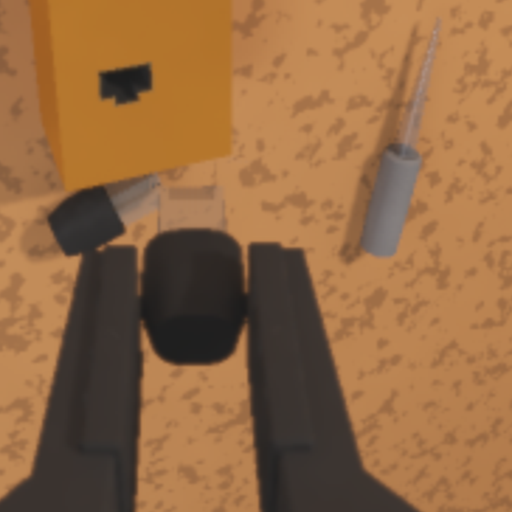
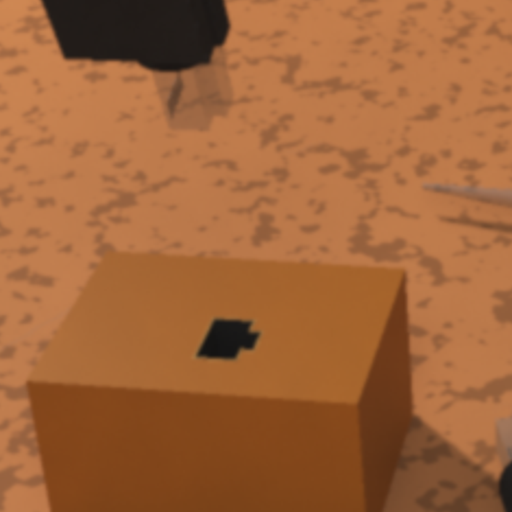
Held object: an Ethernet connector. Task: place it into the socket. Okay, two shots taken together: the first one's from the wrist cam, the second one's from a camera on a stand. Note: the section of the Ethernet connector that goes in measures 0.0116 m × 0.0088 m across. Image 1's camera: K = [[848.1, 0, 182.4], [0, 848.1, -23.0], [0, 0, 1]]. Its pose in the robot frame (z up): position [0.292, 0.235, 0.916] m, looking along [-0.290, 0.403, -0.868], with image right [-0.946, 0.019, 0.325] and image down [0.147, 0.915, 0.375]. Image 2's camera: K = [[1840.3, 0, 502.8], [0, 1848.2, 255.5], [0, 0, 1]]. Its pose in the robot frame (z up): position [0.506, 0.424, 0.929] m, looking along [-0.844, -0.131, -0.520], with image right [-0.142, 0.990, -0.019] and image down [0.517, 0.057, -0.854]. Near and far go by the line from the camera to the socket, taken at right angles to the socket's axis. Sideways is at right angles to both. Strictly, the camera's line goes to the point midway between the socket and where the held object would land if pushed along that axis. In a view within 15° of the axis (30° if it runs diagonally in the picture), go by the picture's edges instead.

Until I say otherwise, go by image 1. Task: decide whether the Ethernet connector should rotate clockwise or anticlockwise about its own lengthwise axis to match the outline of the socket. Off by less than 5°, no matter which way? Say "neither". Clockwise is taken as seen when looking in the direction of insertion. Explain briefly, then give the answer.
Across its tip, its midline runs from (159, 201) to (223, 199)
Matched to the socket, that would run from (159, 201) to (223, 199)
So it's rolled about 0°
So: neither
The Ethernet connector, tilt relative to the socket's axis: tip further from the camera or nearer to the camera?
Further
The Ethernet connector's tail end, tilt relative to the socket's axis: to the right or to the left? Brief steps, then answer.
Tip at (191, 200)
30 mm back along its center line: (194, 326)
If it were straight, that would be at (257, 319)
The difference has a component of 58.9 px to the left
At about 6.68 px/mm, that's 58.9 / 6.68 = 8.8 mm
Its tail end leans asin(8.8 / 30) = 17° that way, so its tip points to the right
So: Left
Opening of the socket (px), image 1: (125, 81)
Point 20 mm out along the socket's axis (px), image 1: (151, 127)
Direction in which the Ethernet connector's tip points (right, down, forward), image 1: [0.00, -0.39, 0.92]
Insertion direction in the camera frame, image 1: [-0.32, -0.38, 0.87]
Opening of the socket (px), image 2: (224, 339)
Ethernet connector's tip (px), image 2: (197, 105)
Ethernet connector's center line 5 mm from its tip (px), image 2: (191, 82)
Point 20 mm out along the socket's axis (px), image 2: (213, 239)
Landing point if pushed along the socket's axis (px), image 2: (225, 339)
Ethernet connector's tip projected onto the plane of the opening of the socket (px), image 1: (125, 81)
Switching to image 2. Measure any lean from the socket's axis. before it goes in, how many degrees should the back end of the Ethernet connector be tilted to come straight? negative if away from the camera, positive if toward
-18°
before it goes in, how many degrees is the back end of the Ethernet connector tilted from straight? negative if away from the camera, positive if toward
+18°
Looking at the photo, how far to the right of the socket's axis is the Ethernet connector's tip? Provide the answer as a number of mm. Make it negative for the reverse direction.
0.1
